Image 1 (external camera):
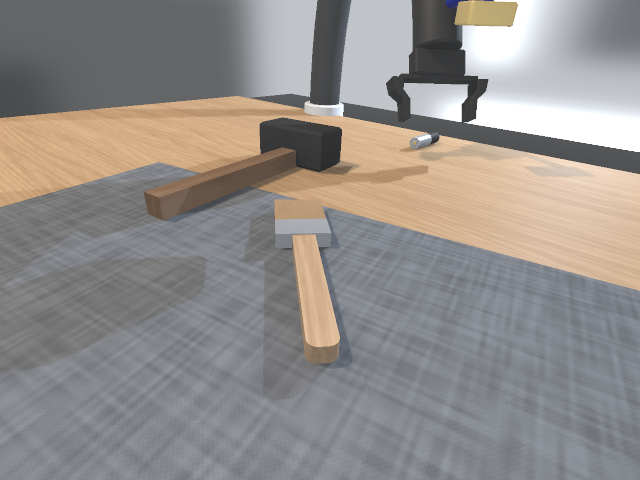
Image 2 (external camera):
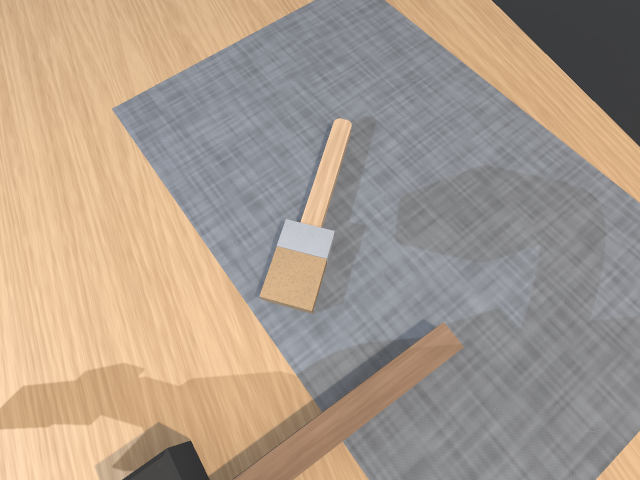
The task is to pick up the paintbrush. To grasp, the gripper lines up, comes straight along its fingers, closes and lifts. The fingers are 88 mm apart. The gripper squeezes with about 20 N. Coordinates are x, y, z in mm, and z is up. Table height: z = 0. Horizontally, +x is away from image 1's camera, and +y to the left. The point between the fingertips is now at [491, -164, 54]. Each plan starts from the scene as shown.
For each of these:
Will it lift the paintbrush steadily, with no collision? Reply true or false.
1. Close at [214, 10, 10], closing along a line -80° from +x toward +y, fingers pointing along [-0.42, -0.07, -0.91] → true
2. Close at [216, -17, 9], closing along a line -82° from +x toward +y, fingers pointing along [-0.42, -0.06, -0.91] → false
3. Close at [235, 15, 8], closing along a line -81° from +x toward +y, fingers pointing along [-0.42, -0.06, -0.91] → true
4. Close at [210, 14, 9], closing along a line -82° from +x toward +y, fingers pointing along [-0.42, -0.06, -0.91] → true
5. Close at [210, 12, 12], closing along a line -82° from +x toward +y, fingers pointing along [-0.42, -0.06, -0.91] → true
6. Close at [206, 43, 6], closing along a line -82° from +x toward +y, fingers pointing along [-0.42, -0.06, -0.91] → false
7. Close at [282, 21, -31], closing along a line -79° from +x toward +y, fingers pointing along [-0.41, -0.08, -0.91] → false
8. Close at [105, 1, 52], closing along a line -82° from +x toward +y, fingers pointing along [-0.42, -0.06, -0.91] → false
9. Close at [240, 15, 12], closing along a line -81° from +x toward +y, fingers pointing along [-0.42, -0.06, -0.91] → true
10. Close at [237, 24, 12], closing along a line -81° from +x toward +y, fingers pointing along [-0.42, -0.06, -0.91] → true
